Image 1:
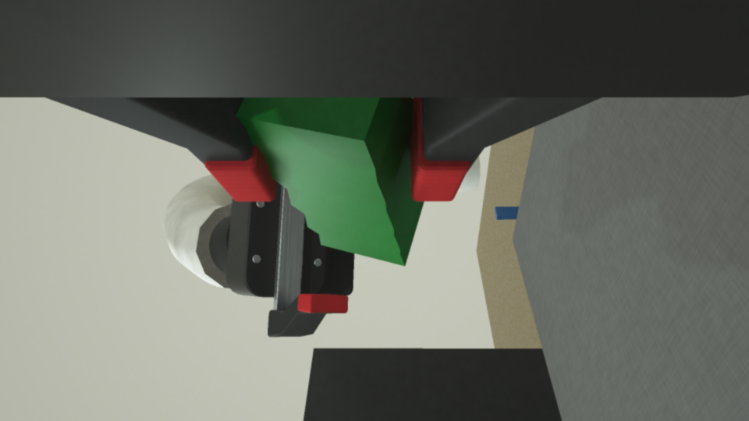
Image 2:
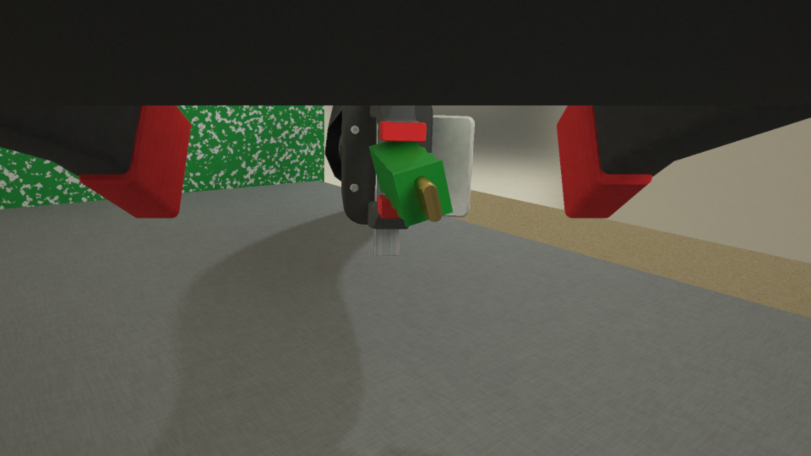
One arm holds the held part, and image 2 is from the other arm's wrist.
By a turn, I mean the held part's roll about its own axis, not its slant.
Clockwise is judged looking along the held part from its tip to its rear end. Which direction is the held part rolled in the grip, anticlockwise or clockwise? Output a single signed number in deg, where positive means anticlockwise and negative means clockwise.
17

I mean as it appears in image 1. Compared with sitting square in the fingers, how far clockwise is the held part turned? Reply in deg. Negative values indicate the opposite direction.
17
